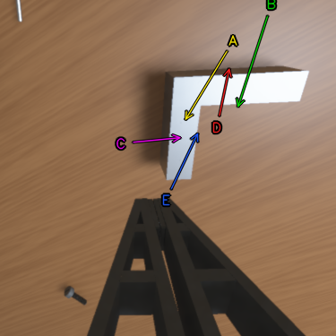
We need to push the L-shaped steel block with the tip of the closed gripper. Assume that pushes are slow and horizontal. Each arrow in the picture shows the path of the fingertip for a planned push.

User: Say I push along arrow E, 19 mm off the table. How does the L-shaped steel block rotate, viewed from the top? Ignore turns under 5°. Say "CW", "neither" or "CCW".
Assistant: neither
